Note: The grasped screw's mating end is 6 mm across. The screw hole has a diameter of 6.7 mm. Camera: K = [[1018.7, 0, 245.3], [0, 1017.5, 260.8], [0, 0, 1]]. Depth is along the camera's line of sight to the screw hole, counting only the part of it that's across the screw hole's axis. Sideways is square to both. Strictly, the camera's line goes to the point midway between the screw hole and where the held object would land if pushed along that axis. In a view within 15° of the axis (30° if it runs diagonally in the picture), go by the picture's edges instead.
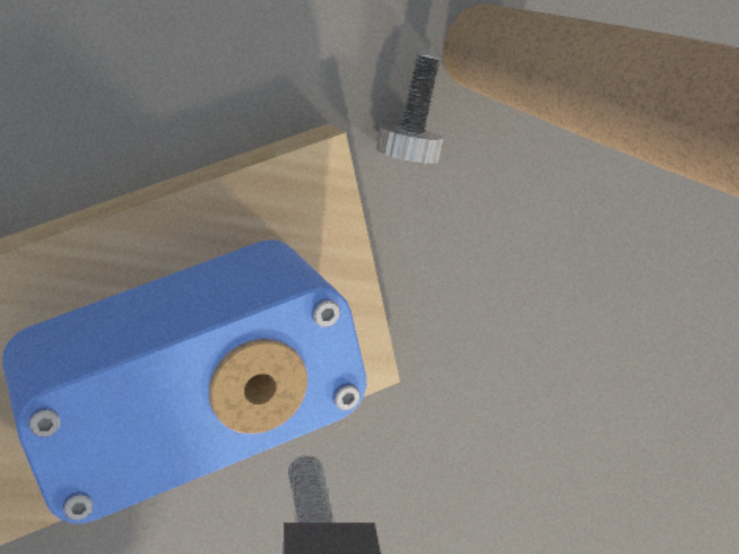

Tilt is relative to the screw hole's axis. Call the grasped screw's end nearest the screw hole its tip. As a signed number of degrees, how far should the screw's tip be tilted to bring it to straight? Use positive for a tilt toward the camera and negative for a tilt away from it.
+8°
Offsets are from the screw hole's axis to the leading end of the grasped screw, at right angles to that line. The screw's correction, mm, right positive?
1.6 mm
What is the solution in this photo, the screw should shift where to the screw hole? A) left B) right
B
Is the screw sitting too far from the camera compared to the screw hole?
No
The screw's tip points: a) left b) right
b
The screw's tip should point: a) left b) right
a
